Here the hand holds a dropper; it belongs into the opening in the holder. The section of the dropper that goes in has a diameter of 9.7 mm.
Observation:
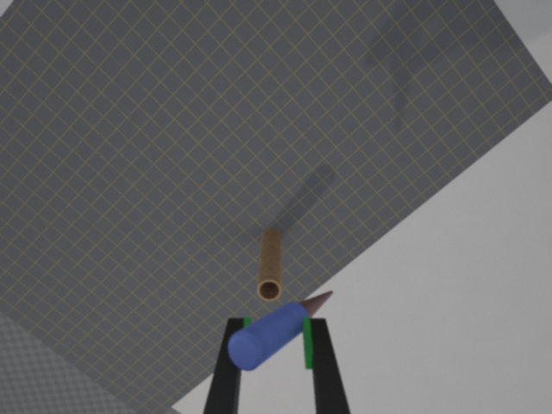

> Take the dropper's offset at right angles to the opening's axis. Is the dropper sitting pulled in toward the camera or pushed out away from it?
Pulled in toward the camera, 9.8 mm.
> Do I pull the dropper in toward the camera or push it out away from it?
Push it out away from the camera, 9.8 mm.
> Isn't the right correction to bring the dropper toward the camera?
No
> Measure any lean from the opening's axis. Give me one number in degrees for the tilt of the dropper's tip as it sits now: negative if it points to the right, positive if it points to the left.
-27°
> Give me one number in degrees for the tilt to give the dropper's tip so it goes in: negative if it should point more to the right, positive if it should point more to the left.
+27°
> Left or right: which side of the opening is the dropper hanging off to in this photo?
right
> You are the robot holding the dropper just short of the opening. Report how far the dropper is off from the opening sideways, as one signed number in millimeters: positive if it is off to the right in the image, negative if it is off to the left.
+31.9 mm
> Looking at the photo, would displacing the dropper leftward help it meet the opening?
Yes
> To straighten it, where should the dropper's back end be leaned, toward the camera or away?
It should be leaned away from the camera.
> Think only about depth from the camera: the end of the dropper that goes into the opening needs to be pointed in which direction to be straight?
Toward the camera
